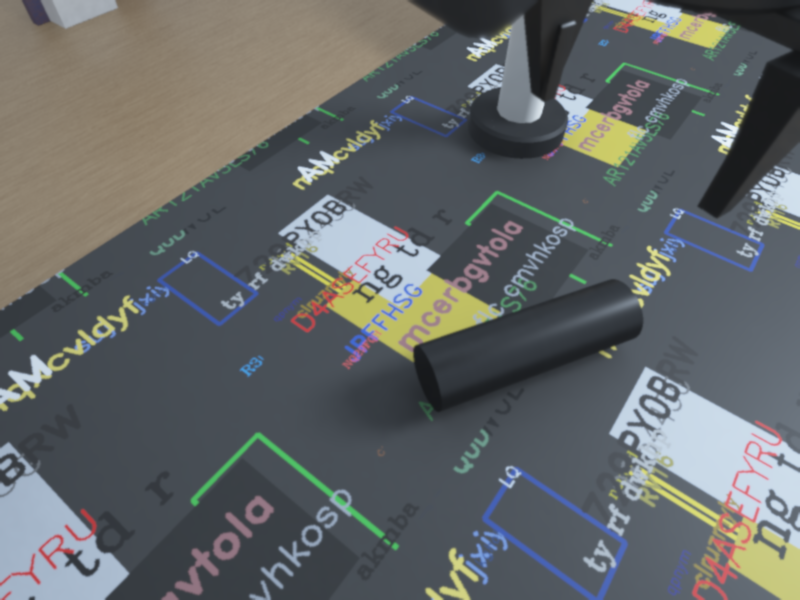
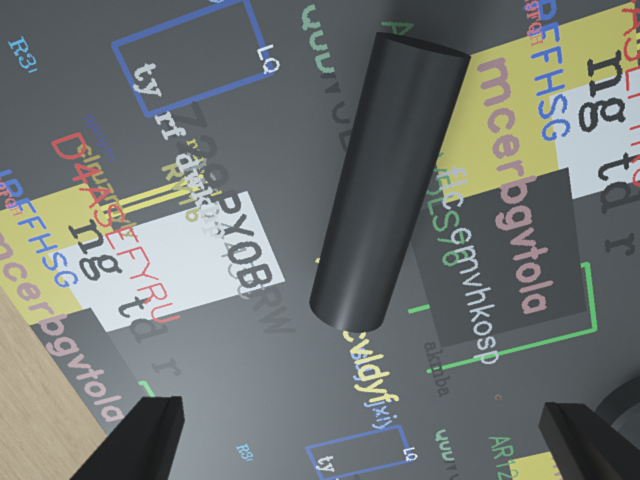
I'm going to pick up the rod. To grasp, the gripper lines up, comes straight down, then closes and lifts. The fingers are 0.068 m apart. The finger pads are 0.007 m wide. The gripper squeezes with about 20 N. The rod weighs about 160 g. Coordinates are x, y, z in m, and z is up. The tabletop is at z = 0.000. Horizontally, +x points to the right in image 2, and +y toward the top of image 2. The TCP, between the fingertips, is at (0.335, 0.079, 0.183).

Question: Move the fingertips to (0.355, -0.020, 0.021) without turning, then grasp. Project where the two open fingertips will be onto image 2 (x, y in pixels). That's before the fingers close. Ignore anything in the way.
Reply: (309, 322) and (434, 325)

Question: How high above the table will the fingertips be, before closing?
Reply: 0.021 m

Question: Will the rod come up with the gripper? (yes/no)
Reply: no

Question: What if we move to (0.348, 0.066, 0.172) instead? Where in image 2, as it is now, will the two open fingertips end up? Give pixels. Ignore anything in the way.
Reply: (260, 412) and (569, 417)

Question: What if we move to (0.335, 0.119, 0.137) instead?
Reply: (208, 129) and (500, 135)

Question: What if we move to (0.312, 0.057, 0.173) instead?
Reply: (105, 446) and (406, 450)

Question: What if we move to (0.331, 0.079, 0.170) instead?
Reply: (178, 361) and (498, 366)

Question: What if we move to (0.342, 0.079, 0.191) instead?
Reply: (216, 440) and (599, 446)
